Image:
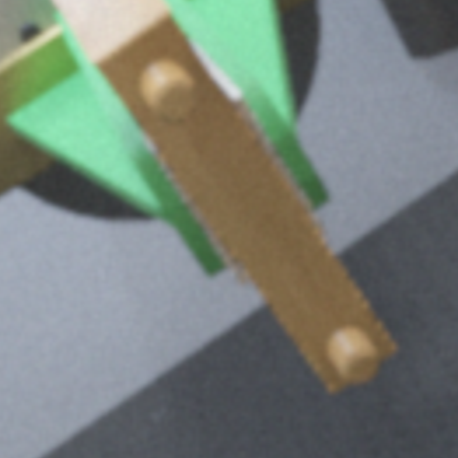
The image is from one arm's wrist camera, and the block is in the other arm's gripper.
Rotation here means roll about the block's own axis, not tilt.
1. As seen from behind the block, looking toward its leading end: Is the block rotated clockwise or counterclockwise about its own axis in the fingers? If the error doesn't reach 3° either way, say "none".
none
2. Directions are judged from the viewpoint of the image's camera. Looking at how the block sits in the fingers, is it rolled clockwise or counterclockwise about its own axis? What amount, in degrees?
2° counterclockwise
